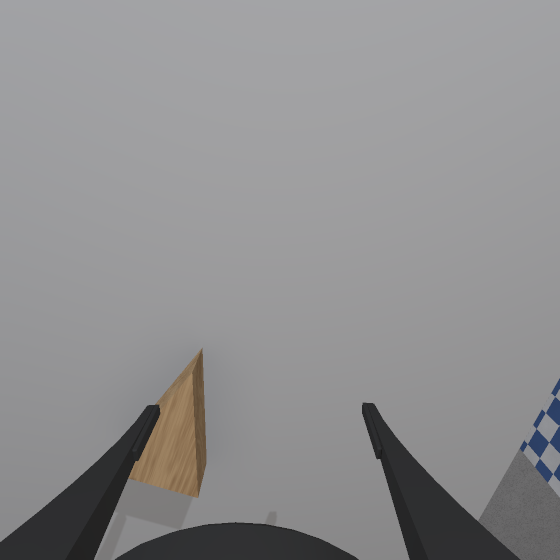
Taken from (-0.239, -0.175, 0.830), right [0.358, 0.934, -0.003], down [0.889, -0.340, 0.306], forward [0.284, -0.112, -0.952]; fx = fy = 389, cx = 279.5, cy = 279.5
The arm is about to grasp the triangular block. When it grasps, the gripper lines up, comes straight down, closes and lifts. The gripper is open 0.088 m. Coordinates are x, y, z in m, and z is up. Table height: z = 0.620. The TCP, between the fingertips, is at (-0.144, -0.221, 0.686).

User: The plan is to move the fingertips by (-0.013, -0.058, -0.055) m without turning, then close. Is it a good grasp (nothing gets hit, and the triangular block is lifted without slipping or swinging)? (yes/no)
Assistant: yes
